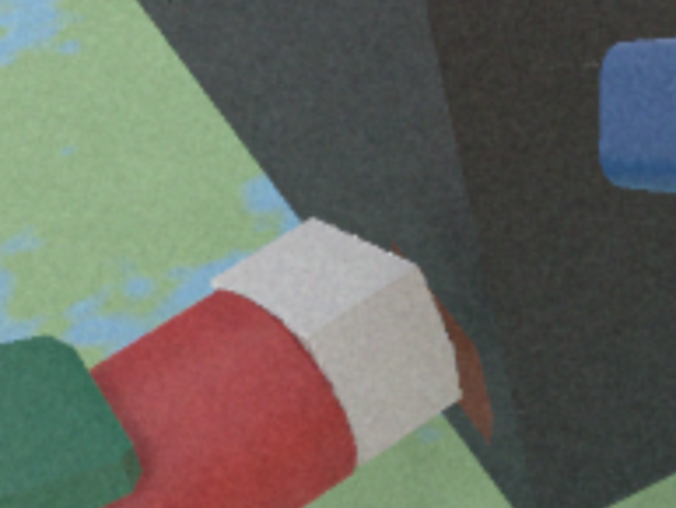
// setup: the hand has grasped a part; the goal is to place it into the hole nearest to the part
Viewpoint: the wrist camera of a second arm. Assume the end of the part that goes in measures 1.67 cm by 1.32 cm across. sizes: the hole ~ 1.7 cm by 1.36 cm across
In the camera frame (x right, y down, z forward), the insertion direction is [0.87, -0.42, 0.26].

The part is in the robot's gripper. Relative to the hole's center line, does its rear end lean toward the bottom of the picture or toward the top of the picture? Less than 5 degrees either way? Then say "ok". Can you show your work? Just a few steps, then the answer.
Tip at (395, 309)
20 mm back along its center line: (183, 446)
If it were straight, that would be at (161, 416)
The difference has a component of 37.1 px toward the bottom of the picture
At about 13.22 px/mm, that's 37.1 / 13.22 = 2.8 mm
Its rear end leans asin(2.8 / 20) = 8° that way, so its tip points toward the top of the picture
Answer: Down

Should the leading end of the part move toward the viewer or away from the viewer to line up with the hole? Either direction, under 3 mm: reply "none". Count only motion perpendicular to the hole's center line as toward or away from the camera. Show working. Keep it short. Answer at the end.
Tip at (395, 309), hole at (446, 350)
Gap along the axis ≈ 5.0 mm
Pushed straight in, it lands at (451, 283)
Its miss has a component of 32.9 px toward the viewer
Scale that way ≈ 2.64 px/mm
Offset = 32.9 / 2.64 = 12.5 mm
Answer: Away

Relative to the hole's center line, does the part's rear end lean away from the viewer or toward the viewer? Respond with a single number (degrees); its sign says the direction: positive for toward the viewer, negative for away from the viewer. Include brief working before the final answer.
If it were straight, the part would be seen about 79° from end-on
It's seen about 71° from end-on
Its rear end leans 79 - 71 = 8° toward the viewer, so its tip points away from the viewer
Answer: +8

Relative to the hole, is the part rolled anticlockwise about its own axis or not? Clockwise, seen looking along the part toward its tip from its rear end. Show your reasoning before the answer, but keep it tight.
Across its tip, its midline runs from (365, 239) to (424, 376)
Matched to the hole, that would run from (377, 246) to (412, 368)
So it's rolled about 15° anticlockwise
Answer: Yes
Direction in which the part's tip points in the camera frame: [0.76, -0.53, 0.38]
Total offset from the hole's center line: 13.3 mm
